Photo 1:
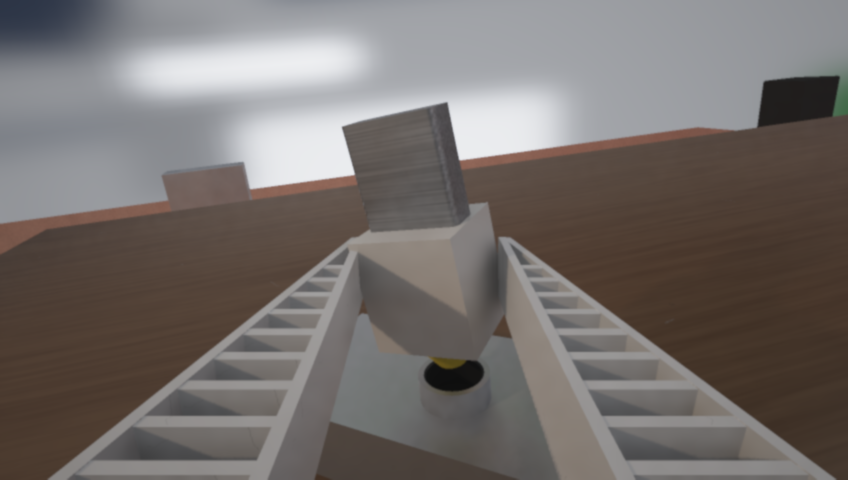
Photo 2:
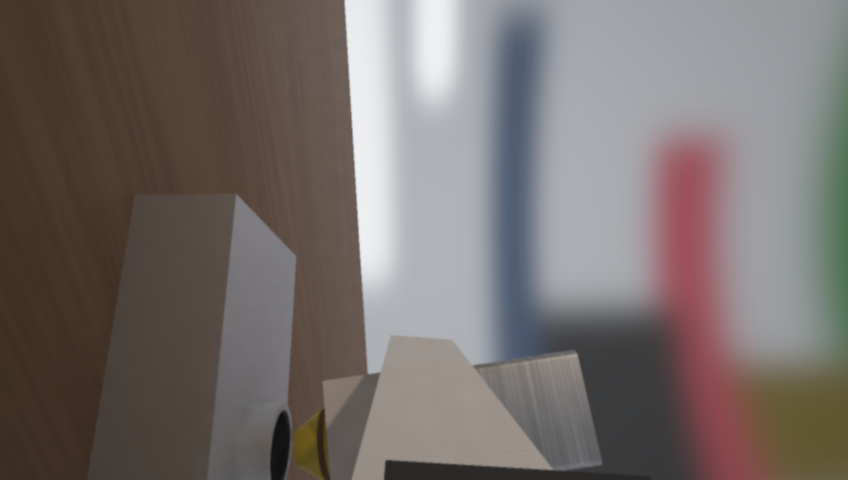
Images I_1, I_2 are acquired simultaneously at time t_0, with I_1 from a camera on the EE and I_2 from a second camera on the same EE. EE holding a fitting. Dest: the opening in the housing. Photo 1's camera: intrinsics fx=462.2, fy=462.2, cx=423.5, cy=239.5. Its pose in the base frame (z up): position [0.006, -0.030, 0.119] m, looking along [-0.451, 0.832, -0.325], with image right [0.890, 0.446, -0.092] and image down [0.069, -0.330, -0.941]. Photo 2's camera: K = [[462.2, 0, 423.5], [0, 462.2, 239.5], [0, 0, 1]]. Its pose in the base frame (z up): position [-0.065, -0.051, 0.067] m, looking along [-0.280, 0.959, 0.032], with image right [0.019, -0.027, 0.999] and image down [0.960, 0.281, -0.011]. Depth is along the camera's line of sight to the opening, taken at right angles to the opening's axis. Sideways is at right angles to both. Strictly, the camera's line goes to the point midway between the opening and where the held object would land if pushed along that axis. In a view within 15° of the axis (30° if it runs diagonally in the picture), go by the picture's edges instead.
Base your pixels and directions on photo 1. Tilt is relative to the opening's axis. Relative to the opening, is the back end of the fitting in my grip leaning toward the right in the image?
No

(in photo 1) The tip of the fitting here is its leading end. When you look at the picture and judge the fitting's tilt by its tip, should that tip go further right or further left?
The tip should go further left.

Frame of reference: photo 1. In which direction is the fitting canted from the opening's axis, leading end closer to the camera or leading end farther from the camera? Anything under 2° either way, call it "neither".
neither

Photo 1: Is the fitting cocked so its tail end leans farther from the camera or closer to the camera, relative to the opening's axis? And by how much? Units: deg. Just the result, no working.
0°
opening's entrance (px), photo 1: x=453, y=372
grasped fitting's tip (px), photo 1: x=452, y=359
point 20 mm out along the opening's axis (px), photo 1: x=449, y=315
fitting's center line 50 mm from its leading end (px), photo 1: x=415, y=205
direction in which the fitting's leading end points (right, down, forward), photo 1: [0.22, 0.92, 0.31]
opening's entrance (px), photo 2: x=281, y=448
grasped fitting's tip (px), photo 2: x=298, y=447
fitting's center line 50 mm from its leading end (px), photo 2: x=489, y=418
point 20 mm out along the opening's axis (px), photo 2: x=358, y=446
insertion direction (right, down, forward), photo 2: [-1.00, 0.01, -0.03]
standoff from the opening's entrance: 5 mm
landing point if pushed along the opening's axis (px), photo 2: x=281, y=448
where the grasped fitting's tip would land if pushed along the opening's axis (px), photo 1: x=453, y=372
